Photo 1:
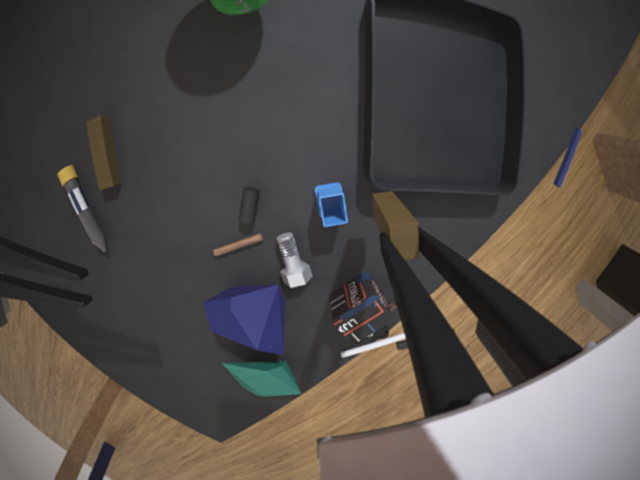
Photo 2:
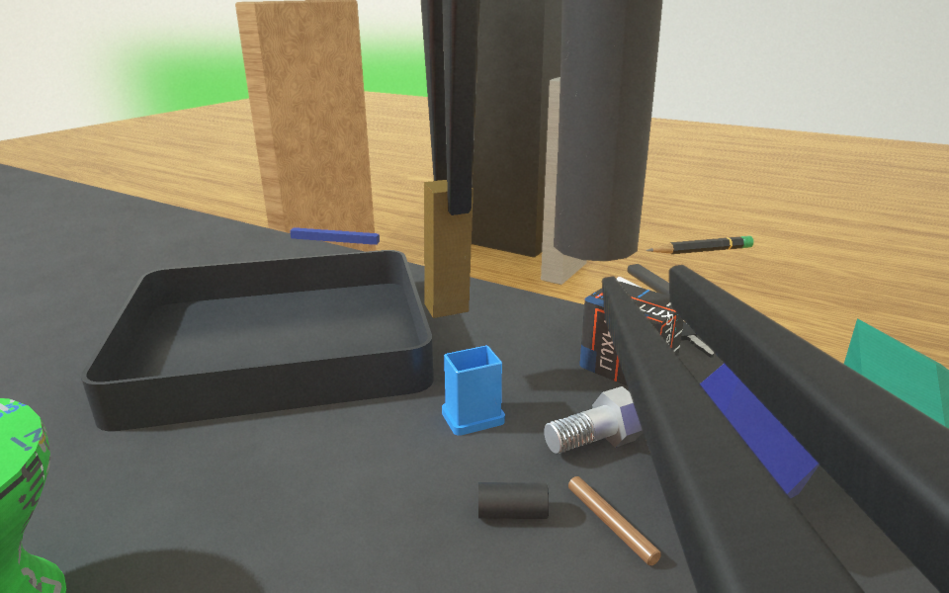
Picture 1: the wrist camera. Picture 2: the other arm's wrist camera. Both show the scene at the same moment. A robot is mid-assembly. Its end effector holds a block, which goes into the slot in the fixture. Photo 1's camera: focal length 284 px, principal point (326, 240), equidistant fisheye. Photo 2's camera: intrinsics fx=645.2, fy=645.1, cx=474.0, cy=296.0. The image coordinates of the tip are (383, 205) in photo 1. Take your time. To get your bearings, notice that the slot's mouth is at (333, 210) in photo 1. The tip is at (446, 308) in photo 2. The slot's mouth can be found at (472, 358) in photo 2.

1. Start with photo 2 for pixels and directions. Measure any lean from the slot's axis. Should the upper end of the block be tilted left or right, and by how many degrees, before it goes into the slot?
Left, 2 degrees

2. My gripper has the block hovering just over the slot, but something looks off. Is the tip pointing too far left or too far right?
Too far left.
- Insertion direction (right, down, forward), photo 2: [0.00, 0.90, 0.43]

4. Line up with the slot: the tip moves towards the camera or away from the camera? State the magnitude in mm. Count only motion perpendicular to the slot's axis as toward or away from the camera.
36 mm towards

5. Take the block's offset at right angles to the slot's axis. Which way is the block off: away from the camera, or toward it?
away
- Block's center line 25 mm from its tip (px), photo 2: (447, 269)
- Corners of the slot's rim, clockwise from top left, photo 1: (320, 198), (342, 194), (346, 222), (324, 225)
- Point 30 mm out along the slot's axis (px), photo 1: (337, 221)

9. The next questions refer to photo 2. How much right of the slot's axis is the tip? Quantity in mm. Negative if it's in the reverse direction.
-14

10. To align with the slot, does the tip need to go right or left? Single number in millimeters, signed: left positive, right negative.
-14
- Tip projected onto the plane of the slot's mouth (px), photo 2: (447, 326)

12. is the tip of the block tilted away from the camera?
yes
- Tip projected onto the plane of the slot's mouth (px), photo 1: (379, 202)
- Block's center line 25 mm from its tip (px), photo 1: (389, 215)
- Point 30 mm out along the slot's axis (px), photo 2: (472, 306)
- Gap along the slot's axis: 12 mm
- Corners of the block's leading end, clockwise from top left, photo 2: (424, 304), (459, 298), (468, 312), (433, 318)
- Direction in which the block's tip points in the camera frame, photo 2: [-0.03, 0.86, 0.51]

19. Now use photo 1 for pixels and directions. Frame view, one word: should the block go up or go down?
down

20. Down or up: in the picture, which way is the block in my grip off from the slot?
up

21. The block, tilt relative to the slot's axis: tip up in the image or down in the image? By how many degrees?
1° up
